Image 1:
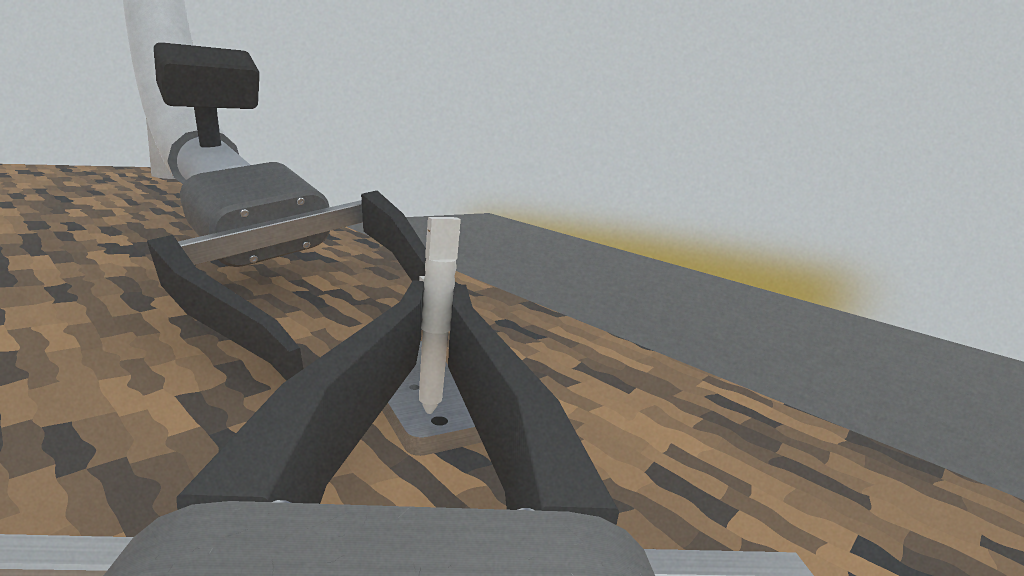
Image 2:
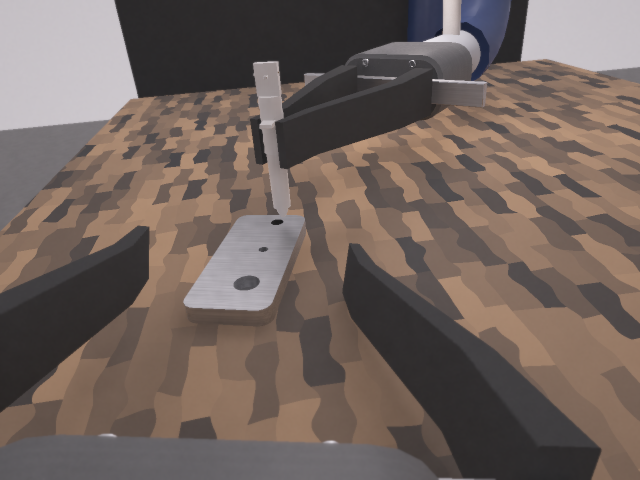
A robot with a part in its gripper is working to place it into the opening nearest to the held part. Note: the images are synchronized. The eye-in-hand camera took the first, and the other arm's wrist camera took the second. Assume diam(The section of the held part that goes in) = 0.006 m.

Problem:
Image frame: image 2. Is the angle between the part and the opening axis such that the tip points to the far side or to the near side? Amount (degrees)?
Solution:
0.0°
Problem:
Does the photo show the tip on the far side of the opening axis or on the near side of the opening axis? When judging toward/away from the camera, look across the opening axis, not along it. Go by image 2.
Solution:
Near side
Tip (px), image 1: [429, 412]
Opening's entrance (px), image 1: [439, 420]
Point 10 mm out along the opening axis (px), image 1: [441, 398]
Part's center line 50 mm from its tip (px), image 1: [438, 292]
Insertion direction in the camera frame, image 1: [-0.11, 0.95, 0.30]
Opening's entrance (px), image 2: [277, 222]
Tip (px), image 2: [283, 216]
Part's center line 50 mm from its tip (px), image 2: [272, 123]
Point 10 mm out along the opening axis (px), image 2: [275, 205]
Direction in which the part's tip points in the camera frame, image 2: [0.07, 0.87, 0.49]
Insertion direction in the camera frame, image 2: [0.07, 0.87, 0.49]
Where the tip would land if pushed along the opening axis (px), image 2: [284, 223]
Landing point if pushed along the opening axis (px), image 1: [428, 421]
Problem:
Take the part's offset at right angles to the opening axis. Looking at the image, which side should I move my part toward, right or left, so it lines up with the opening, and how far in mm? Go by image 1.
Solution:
Right, 4.2 mm
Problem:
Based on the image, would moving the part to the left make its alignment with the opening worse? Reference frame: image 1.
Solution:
Yes
